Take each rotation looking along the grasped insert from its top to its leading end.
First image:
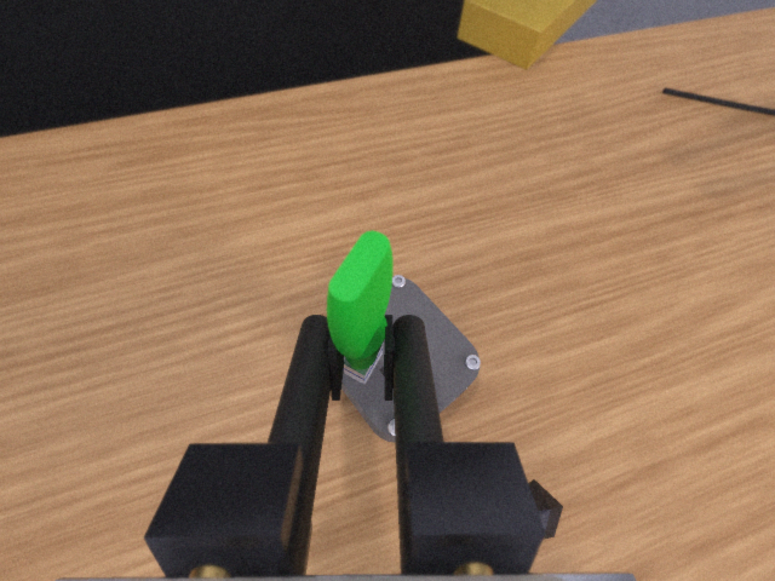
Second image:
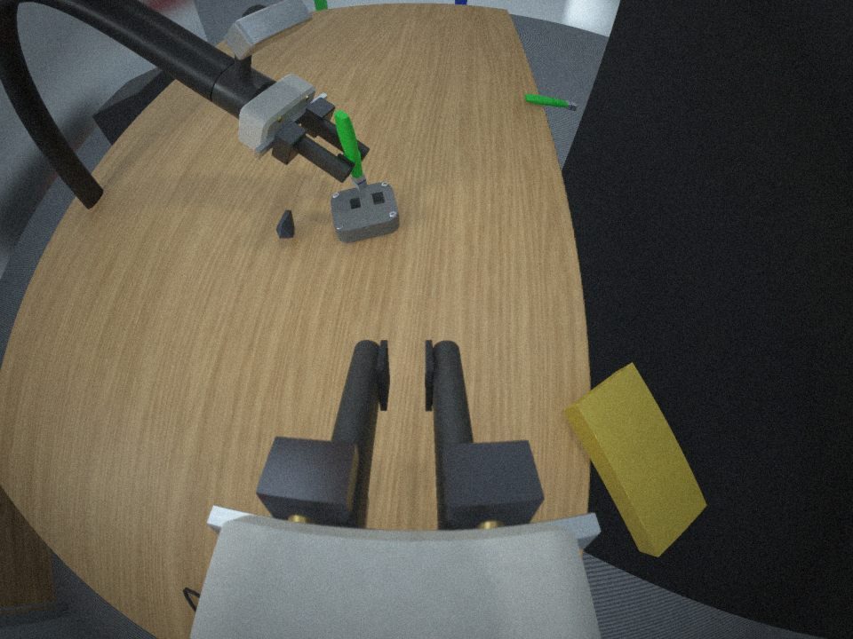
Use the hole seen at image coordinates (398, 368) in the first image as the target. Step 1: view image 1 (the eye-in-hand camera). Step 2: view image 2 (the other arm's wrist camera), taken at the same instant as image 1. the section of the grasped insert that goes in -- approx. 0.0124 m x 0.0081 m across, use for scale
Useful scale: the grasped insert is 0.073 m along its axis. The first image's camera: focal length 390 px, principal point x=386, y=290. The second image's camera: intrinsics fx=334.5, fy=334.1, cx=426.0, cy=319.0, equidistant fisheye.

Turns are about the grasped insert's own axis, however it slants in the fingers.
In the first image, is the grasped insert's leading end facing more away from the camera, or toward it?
Away

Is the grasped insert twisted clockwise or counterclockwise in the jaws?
Clockwise
